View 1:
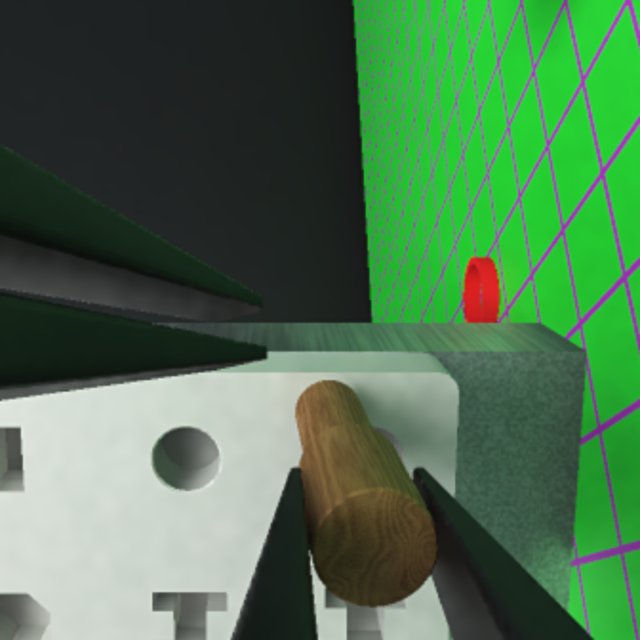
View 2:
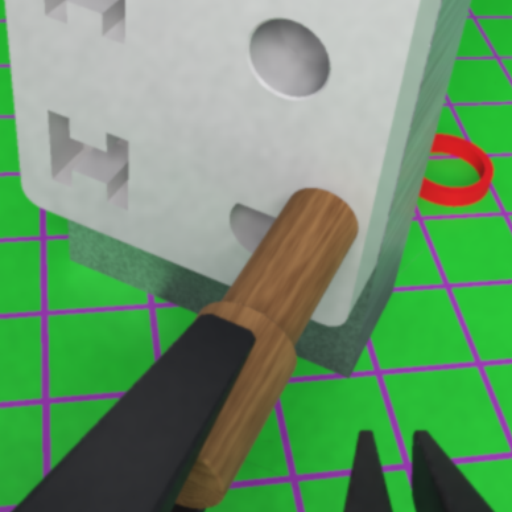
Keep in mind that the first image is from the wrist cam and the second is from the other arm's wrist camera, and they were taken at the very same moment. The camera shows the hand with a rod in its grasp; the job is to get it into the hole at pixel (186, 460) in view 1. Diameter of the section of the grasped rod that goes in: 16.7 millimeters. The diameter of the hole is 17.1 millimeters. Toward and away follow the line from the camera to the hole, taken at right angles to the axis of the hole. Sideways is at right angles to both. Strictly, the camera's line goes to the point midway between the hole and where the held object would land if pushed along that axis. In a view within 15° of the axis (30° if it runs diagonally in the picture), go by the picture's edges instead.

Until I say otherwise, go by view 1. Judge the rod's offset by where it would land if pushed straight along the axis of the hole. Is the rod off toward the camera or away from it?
toward

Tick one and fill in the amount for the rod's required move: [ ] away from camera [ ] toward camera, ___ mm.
Away from camera, 15 mm

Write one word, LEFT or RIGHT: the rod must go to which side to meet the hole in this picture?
LEFT

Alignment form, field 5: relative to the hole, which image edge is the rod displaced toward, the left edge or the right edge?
Right edge

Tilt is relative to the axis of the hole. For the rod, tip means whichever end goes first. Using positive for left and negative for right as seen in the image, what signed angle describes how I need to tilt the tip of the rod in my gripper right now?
-2.5°

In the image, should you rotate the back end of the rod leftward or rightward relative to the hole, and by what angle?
Leftward, 2.5°
